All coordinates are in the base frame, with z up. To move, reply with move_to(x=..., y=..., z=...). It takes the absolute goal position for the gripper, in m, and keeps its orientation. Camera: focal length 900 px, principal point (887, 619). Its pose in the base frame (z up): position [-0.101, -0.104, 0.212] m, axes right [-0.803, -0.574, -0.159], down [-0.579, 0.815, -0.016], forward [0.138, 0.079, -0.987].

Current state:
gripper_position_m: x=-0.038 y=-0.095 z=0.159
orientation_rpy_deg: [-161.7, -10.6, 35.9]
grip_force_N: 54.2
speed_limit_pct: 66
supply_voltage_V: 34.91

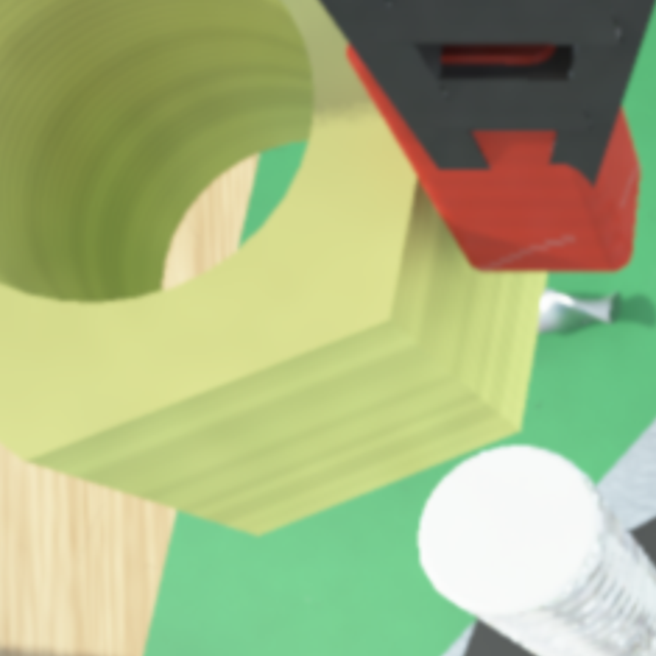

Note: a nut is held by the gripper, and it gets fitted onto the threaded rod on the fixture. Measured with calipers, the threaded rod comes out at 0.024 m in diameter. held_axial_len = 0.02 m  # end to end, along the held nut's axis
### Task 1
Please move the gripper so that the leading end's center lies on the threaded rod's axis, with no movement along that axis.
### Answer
move_to(x=-0.041, y=-0.091, z=0.160)
